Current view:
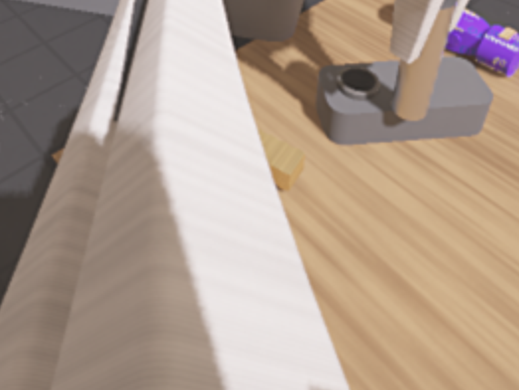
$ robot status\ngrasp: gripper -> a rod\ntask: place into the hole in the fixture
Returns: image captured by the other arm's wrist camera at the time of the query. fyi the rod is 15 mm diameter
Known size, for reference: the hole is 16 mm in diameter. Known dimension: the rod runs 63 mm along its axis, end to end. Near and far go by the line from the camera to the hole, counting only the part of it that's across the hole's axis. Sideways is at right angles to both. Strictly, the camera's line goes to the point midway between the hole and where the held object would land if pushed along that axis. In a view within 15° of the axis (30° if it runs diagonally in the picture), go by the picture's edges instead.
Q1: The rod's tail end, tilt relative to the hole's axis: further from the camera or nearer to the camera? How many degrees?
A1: nearer, 7°
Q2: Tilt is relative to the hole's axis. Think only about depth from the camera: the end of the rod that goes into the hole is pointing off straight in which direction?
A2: Away from the camera
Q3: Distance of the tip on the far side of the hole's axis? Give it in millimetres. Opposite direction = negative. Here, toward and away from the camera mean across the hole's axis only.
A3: -10.6
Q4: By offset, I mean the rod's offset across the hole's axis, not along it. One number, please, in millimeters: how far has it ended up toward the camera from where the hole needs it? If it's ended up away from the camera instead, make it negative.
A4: +10.6 mm
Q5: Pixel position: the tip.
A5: (409, 106)
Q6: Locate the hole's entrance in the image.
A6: (358, 79)
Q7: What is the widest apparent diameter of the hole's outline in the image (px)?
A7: 36 px
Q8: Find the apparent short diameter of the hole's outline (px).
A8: 22 px
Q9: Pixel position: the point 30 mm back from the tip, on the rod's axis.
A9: (420, 59)
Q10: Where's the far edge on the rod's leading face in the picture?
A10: (411, 93)
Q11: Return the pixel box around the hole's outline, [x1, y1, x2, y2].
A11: [341, 68, 376, 91]
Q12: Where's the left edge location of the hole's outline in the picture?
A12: (341, 75)
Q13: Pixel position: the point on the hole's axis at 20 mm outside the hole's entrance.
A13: (363, 46)
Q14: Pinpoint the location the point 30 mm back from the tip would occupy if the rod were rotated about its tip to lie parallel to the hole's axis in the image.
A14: (422, 53)
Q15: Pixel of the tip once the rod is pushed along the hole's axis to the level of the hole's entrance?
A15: (408, 108)
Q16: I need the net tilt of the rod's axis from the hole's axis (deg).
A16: 7°
